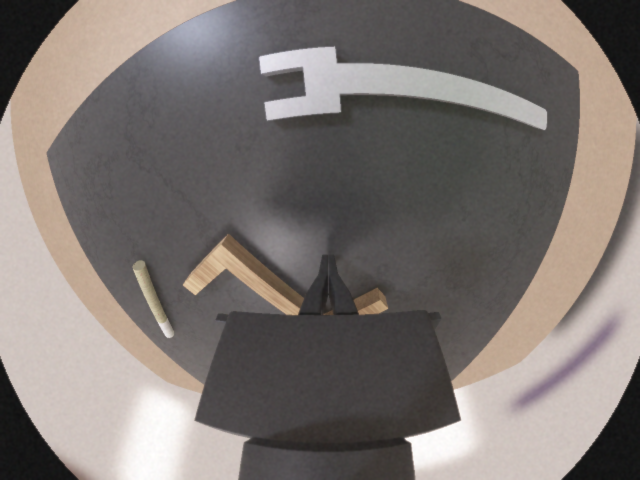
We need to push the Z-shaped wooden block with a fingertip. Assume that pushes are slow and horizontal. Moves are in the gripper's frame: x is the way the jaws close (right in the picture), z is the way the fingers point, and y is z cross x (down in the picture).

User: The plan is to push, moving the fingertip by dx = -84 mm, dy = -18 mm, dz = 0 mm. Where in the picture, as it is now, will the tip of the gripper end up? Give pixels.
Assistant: [215, 246]

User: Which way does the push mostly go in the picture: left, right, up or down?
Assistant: left

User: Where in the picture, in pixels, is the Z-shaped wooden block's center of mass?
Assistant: [280, 294]

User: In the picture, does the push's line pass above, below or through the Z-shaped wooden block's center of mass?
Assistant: Above it

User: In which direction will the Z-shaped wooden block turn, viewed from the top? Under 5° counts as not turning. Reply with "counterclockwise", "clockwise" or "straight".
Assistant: counterclockwise

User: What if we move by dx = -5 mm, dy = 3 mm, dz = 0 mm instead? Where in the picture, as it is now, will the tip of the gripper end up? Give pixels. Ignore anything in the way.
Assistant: [322, 269]
